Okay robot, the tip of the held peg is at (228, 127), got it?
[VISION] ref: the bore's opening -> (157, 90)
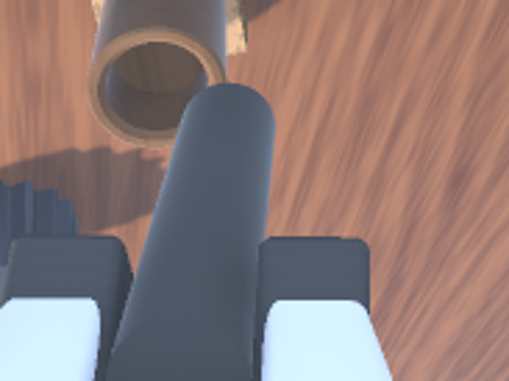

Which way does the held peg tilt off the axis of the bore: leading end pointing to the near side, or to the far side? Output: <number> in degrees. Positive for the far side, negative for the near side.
8.1
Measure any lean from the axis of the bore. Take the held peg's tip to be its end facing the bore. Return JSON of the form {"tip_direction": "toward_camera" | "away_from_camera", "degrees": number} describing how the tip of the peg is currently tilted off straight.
{"tip_direction": "away_from_camera", "degrees": 8.1}
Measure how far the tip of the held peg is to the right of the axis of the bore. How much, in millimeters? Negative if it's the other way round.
8
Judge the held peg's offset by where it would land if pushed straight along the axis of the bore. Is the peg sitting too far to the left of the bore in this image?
No
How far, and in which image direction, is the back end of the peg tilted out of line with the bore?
5.5° to the left
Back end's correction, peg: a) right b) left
a
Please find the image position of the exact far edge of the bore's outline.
(155, 134)
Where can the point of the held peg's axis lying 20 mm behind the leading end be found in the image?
(211, 216)
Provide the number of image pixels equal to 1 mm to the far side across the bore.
7.7
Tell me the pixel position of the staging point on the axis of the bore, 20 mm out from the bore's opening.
(146, 195)
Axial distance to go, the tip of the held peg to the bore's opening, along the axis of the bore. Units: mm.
7 mm
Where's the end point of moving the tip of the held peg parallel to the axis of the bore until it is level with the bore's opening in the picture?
(227, 92)
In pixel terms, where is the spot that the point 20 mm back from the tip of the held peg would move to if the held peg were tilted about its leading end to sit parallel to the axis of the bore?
(230, 243)
